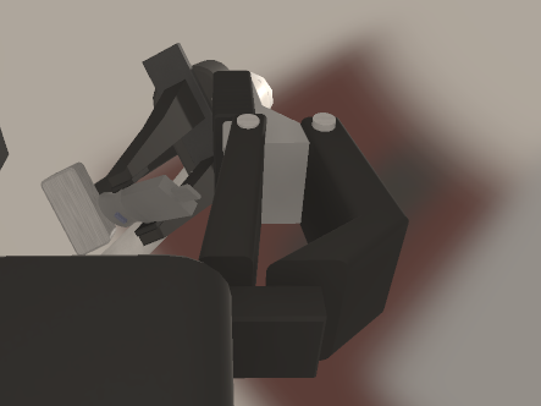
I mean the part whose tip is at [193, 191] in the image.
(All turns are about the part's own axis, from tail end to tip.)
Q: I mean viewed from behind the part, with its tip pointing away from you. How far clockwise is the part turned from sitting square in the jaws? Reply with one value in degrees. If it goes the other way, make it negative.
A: +24
